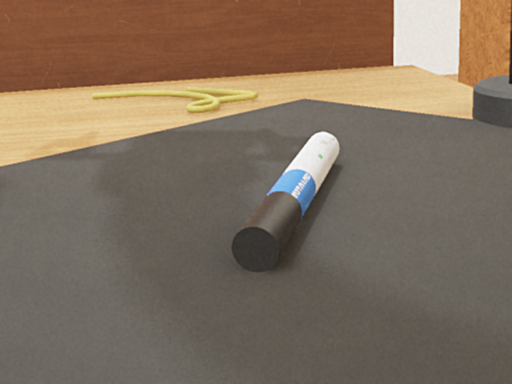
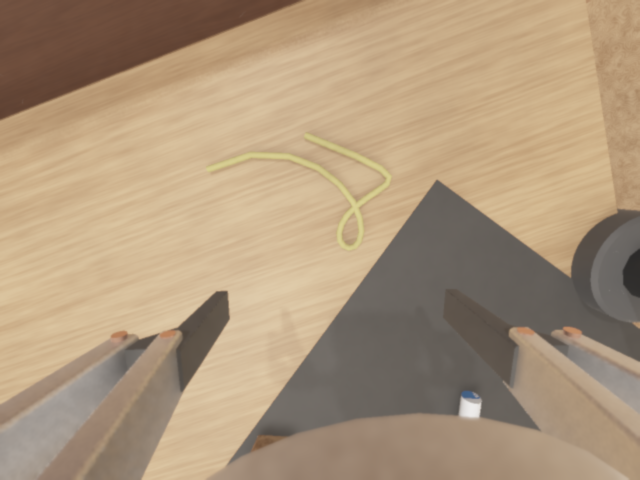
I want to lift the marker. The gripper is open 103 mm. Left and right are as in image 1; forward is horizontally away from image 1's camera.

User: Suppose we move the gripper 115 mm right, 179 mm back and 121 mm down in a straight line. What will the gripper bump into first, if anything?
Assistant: The table
